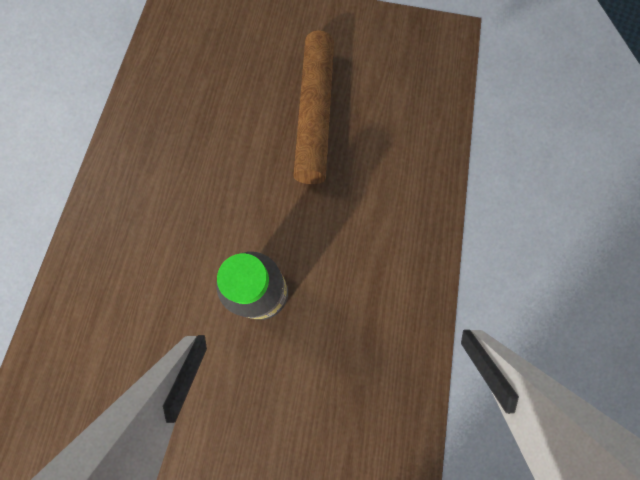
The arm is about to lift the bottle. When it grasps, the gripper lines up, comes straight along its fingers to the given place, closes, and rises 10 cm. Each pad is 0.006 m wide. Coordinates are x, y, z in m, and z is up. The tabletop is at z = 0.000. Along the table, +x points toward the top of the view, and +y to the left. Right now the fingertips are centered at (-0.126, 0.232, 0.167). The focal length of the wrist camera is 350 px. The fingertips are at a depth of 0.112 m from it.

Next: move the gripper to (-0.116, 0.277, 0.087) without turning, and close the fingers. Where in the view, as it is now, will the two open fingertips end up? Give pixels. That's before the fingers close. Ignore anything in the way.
(167, 317) and (318, 314)

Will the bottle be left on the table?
Yes

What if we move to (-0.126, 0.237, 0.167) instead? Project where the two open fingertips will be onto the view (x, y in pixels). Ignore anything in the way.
(191, 341) and (446, 335)

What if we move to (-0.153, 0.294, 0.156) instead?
(17, 425) and (270, 418)

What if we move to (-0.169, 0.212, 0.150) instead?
(272, 472) and (514, 465)

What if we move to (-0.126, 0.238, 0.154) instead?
(200, 340) and (429, 335)
